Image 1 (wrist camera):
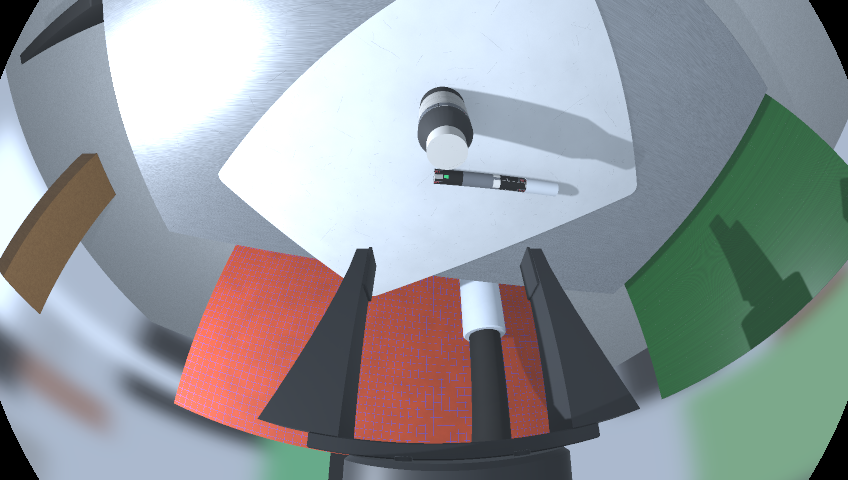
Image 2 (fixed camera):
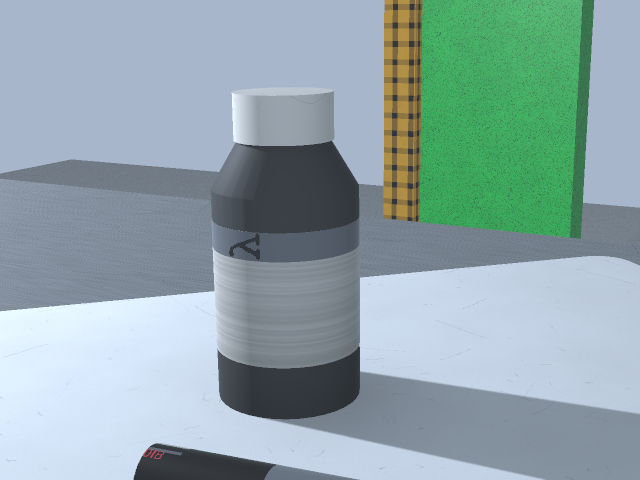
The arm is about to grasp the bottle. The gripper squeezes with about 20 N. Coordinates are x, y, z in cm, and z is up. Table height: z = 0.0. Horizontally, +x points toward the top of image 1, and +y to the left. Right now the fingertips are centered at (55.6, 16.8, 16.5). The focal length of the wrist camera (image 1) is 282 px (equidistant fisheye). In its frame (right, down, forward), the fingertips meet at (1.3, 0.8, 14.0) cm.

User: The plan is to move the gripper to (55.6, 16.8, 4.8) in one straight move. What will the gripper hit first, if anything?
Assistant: Nothing
